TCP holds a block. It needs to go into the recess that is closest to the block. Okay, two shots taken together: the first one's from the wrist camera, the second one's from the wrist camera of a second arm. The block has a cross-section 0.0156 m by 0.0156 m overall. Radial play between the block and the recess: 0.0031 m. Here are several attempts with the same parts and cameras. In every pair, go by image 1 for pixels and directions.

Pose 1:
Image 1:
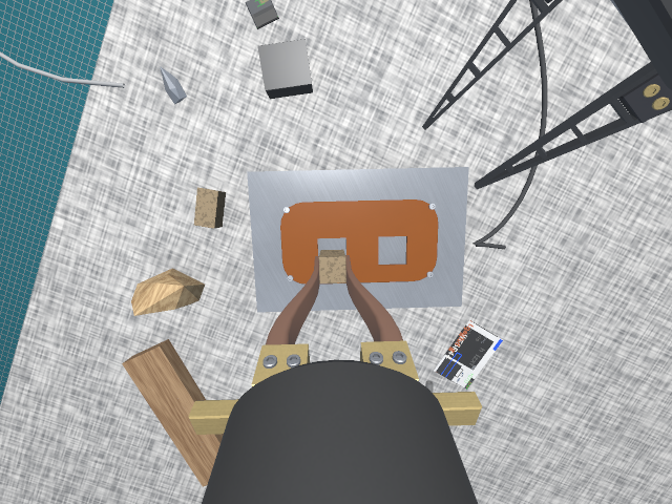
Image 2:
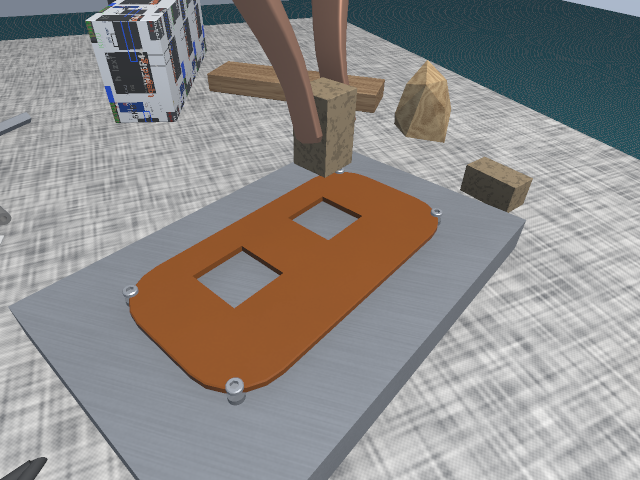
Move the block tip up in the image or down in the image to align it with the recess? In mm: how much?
2.1 mm up

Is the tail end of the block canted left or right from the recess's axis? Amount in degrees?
0 degrees

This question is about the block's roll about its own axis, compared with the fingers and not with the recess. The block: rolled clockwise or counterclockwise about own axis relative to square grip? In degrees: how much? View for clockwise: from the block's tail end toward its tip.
0 degrees

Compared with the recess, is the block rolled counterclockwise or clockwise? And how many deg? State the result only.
0 degrees

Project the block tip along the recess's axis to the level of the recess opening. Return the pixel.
(332, 255)

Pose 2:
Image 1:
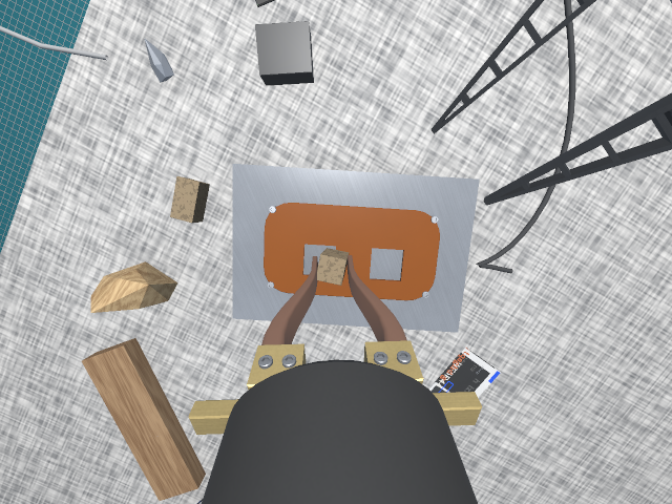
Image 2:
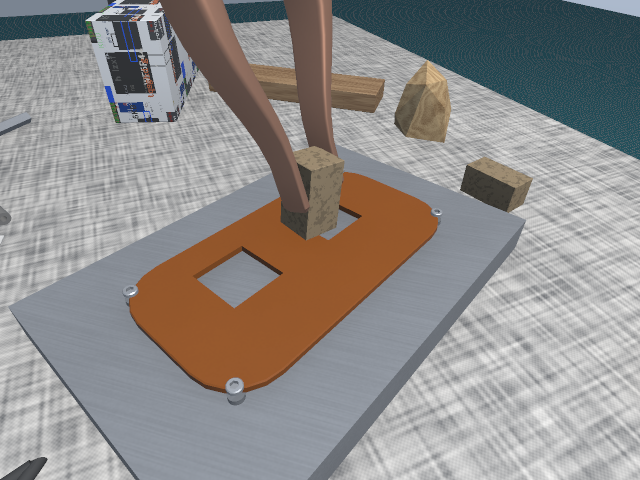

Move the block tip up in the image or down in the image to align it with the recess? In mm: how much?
0.2 mm down

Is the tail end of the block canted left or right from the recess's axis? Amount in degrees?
5 degrees left

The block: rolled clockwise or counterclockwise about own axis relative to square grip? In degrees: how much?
12 degrees clockwise

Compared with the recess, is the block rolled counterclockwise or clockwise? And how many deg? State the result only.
7 degrees clockwise

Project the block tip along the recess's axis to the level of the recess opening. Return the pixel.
(335, 260)

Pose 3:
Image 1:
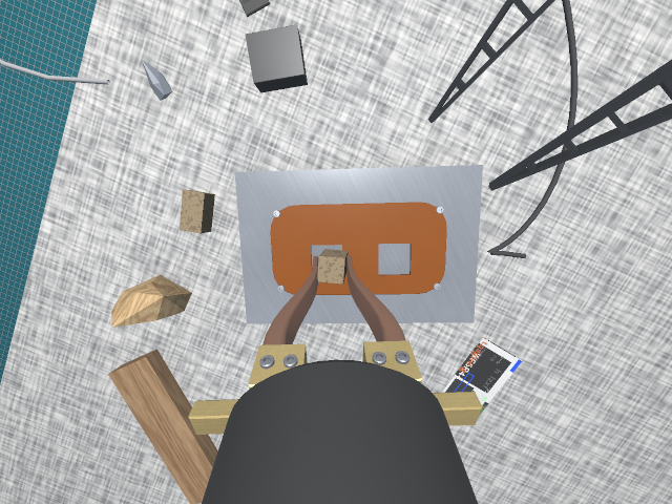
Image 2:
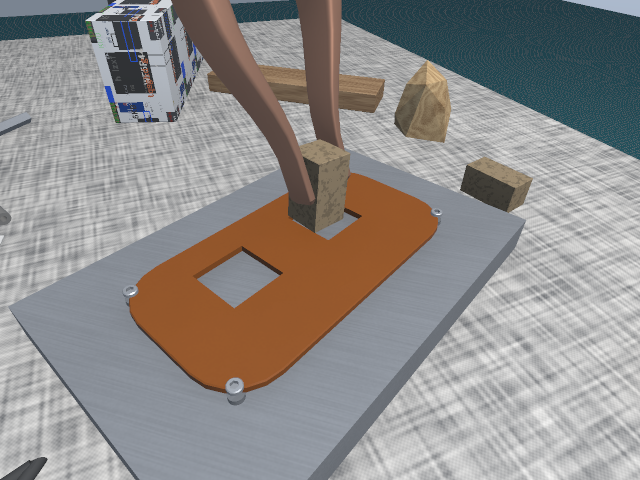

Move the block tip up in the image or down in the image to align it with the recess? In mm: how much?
0.3 mm down

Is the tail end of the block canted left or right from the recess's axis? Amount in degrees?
4 degrees left

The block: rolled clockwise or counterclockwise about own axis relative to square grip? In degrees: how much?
5 degrees clockwise

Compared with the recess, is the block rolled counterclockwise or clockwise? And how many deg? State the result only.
5 degrees clockwise

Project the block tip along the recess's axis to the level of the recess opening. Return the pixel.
(336, 260)

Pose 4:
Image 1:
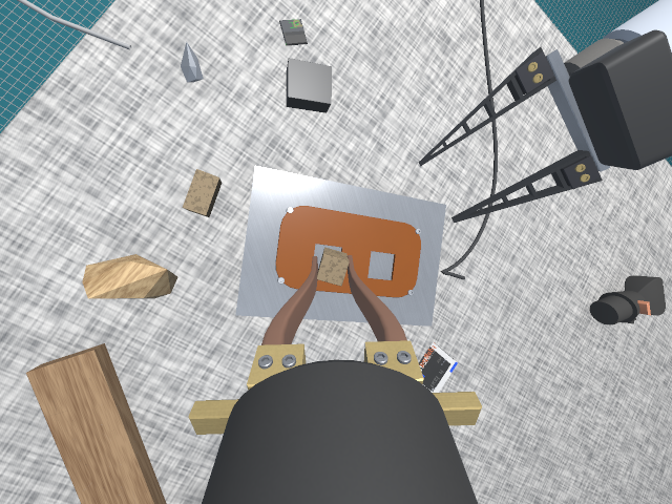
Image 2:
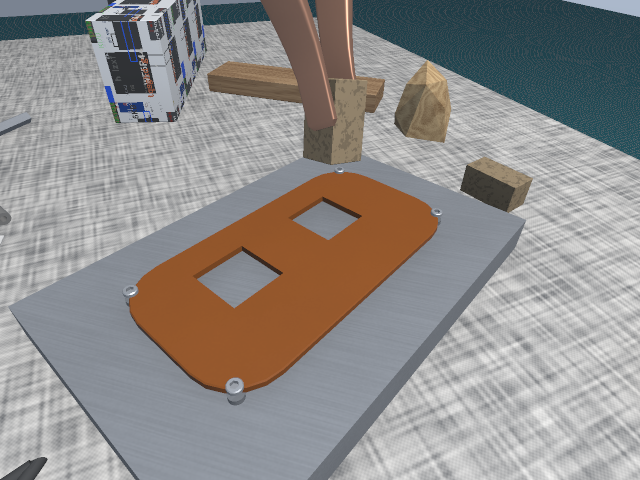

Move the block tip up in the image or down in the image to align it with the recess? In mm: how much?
0.3 mm down

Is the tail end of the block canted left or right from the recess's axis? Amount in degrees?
15 degrees left

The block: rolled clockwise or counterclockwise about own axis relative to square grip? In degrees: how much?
18 degrees clockwise

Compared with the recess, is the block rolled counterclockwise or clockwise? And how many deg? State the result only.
8 degrees clockwise

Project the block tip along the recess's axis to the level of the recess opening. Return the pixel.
(323, 259)
